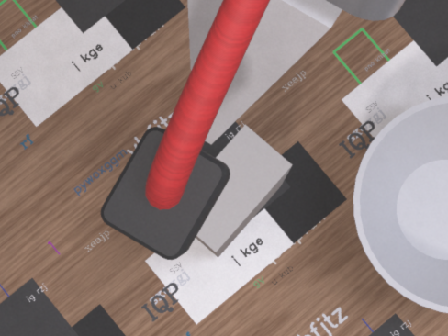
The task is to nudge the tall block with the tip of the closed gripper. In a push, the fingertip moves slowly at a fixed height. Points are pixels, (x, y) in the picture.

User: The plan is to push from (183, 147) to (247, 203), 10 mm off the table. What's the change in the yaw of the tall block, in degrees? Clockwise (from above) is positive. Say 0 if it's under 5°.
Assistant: 50
